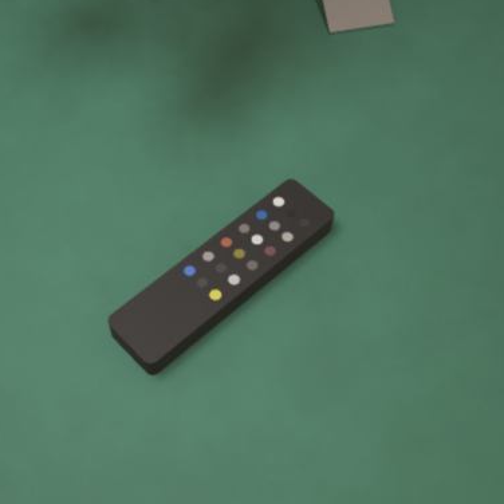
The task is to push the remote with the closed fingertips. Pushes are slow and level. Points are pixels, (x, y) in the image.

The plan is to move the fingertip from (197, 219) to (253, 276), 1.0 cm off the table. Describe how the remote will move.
It slides, and turns clockwise by about 30° (seen from above).
